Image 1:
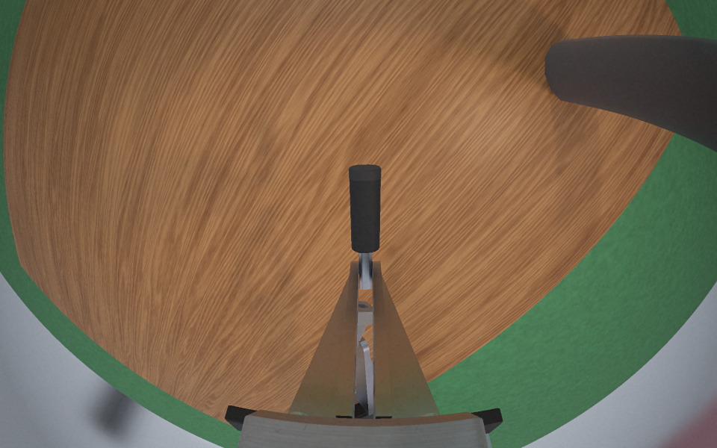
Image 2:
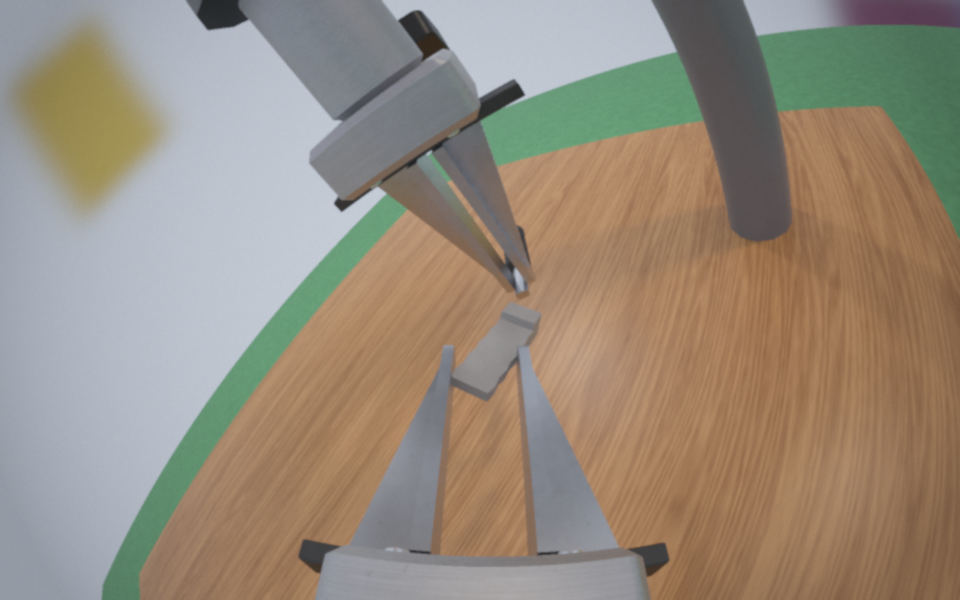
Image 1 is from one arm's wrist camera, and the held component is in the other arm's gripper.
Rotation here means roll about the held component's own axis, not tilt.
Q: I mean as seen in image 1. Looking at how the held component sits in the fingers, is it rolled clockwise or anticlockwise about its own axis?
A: anticlockwise
